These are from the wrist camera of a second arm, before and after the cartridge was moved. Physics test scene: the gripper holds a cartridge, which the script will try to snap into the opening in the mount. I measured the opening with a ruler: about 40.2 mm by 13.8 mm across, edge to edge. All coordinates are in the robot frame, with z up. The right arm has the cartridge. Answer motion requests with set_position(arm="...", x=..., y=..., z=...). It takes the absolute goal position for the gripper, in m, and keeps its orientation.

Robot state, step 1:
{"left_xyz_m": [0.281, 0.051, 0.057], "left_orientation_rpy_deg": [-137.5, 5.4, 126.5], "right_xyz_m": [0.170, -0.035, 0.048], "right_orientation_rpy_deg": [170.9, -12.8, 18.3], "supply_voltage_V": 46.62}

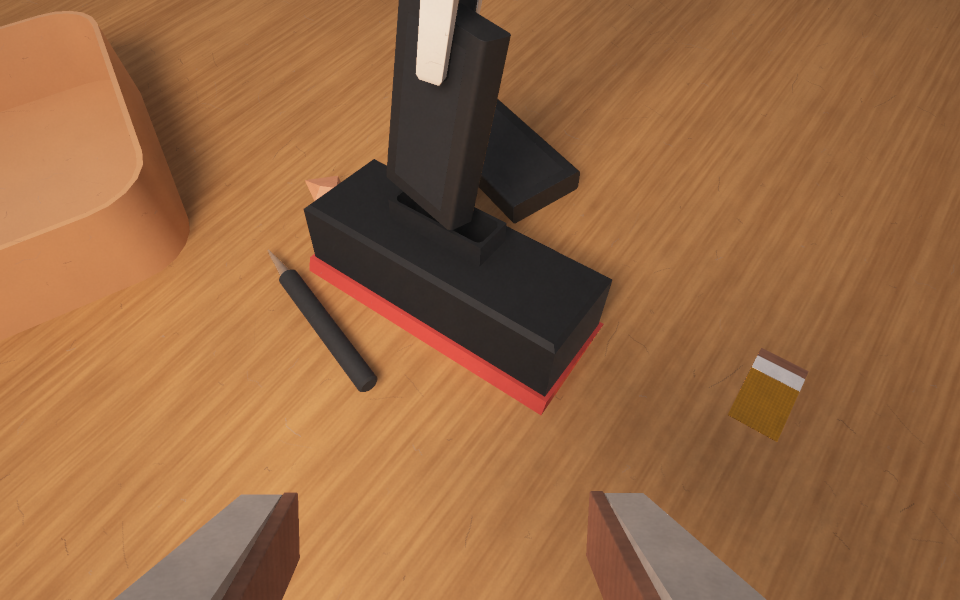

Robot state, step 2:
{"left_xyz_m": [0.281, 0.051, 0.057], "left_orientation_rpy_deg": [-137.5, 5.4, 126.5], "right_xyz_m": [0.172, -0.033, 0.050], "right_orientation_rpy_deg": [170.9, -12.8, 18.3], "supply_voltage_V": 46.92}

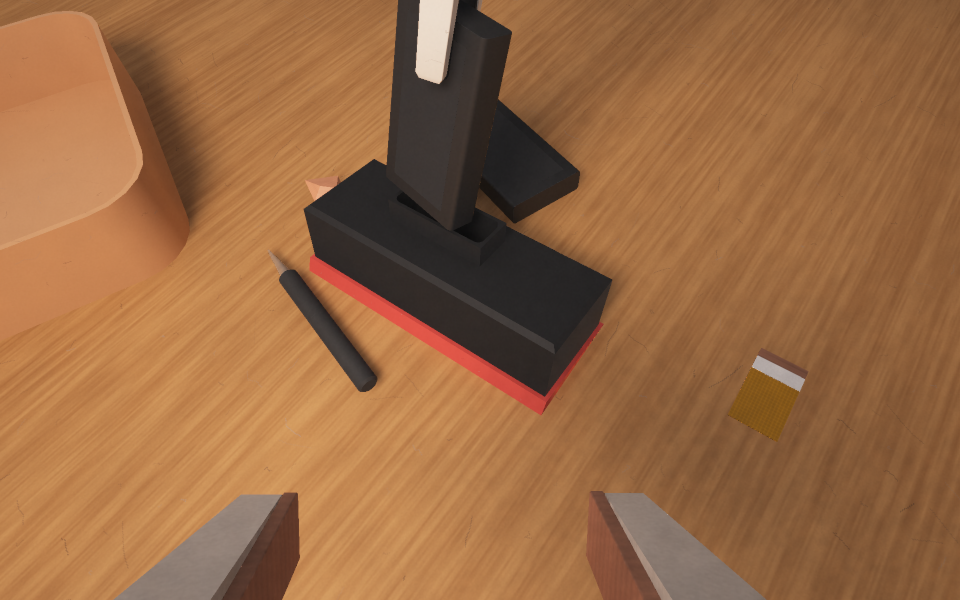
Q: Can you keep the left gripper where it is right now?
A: set_position(arm="left", x=0.281, y=0.051, z=0.057)

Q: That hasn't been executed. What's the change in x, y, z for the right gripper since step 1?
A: [0.002, 0.002, 0.002]
